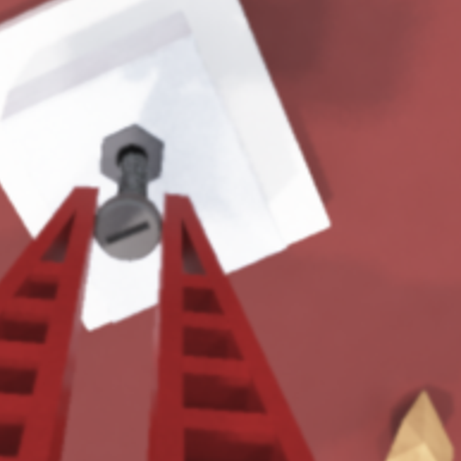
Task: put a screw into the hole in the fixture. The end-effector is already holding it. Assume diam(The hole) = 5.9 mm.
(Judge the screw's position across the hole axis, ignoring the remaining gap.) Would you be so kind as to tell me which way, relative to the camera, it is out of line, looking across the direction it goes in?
Toward the camera
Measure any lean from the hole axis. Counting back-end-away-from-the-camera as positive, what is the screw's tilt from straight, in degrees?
-3 degrees
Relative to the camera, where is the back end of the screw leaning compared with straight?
Toward the camera
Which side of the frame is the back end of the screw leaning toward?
Left
